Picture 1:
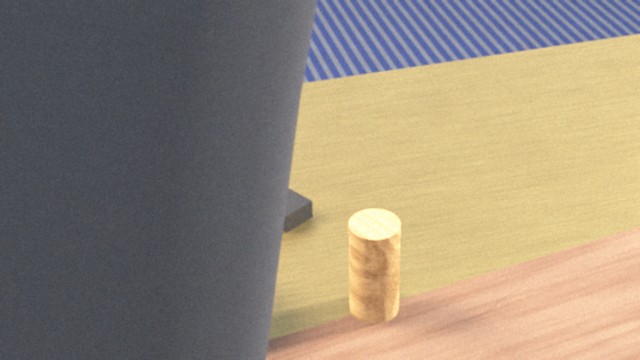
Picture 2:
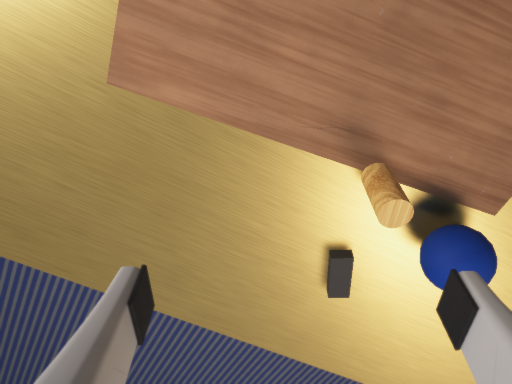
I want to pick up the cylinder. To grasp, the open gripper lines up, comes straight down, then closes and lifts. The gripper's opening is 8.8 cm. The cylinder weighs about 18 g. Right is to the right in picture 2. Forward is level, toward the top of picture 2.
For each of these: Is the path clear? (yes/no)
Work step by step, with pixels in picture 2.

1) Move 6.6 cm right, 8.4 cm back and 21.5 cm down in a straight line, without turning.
Path of the gripper's tip: [296, 287] to [346, 175]
Height above the table: 20.3 cm to -1.1 cm
After 16.5 cm, a finger hits the cylinder at [401, 199].
Answer: no
